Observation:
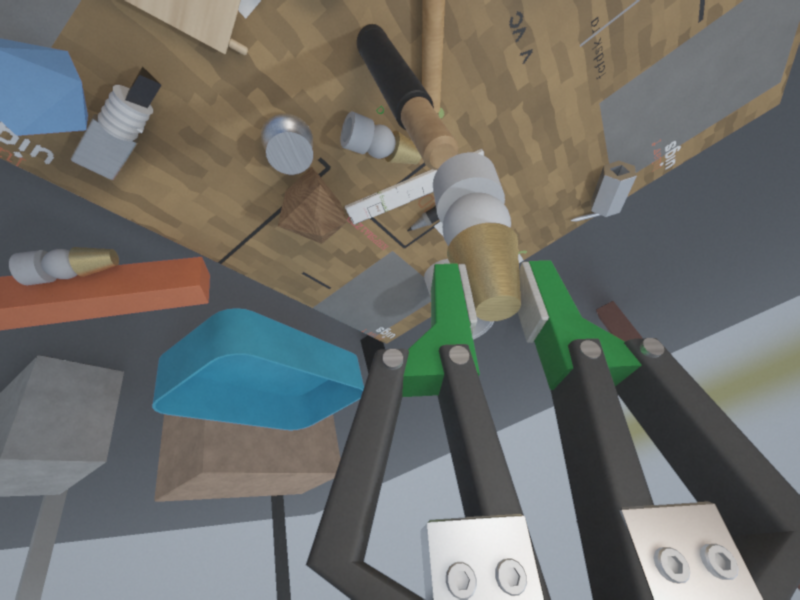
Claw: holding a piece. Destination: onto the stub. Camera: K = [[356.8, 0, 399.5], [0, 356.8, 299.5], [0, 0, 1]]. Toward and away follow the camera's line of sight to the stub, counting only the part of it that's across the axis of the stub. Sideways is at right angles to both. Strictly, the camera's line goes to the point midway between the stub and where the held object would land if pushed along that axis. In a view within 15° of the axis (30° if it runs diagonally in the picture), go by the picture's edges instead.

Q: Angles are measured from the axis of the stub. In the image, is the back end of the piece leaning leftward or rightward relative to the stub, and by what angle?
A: Leftward, 10°
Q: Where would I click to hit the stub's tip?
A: (442, 156)
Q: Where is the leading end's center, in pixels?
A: (463, 181)
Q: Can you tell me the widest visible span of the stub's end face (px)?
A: 29
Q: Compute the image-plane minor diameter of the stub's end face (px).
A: 22
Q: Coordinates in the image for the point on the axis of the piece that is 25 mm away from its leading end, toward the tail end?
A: (475, 226)
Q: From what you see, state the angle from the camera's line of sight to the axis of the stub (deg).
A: 38
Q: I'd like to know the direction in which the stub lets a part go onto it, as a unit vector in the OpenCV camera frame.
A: [-0.27, -0.77, 0.57]
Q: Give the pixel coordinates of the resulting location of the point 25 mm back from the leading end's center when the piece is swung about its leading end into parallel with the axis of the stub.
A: (491, 224)
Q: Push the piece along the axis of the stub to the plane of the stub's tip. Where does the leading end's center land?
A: (447, 155)
